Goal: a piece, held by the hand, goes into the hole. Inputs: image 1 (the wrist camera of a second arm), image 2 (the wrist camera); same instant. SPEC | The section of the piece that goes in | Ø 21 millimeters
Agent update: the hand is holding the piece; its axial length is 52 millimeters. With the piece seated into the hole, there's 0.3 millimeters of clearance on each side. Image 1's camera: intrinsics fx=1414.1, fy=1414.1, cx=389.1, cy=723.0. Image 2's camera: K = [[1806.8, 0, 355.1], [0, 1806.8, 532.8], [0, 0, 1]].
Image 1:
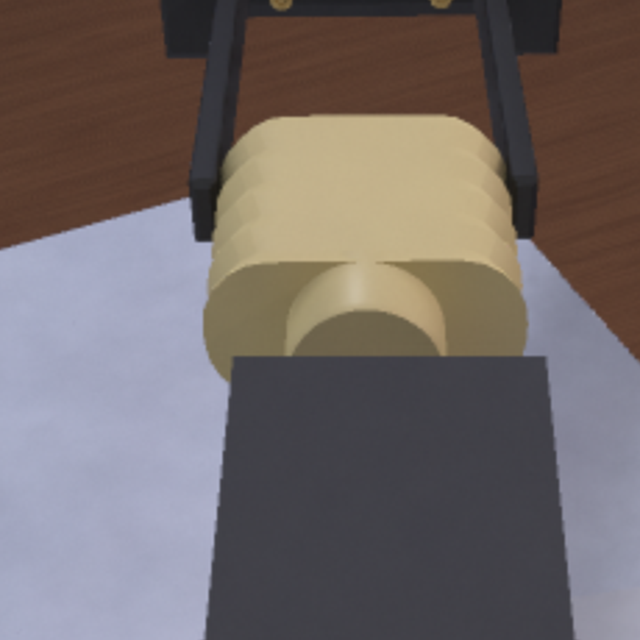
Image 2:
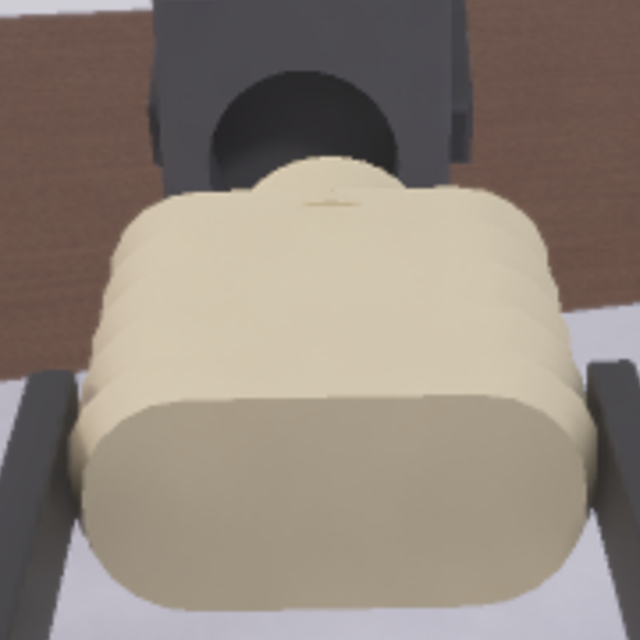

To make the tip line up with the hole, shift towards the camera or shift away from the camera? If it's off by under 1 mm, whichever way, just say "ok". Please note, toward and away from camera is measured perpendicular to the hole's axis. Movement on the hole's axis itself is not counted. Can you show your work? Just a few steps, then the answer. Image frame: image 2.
Image 2: tip at [329, 251], hole at [303, 166]
Image 1: tip at [366, 378], hole at [391, 487]
Let g be the gap along the axis, d the offset away from image 2's camera, and s the offset to the right in image 2
s ≈ 3.4 mm
In image 2 it looks 8.2 mm out along the axis: 0.26 g + 0.96 d - 0.03 s = 8.2
In image 1 it looks 13.7 mm out along the axis: 0.7 g - 0.72 d - 0.06 s = 13.7
Solving: g = 22.5 mm, d = 2.6 mm
Final answer: Towards
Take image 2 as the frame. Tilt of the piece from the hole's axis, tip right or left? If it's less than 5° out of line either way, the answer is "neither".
neither
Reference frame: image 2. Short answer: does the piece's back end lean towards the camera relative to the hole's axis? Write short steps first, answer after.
If it were straight, the piece would be seen about 18° from end-on
It's seen about 23° from end-on
Its back end leans 23 - 18 = 5° away from the camera, so its tip points towards the camera
Final answer: No
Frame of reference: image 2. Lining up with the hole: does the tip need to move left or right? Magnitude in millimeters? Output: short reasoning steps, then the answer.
Tip at [329, 251], hole at [303, 166]
Gap along the axis ≈ 22.5 mm
Pushed straight in, it lands at [332, 189]
Its miss has a component of 29.9 px right
Scale that way ≈ 8.81 px/mm
Offset = 29.9 / 8.81 = 3.4 mm
Final answer: Left, 3.4 mm
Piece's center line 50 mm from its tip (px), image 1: [363, 183]
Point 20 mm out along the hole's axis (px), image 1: [391, 374]
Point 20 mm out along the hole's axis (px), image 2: [299, 218]
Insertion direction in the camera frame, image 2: [0.00, -0.45, 0.89]
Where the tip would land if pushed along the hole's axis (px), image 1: [364, 504]
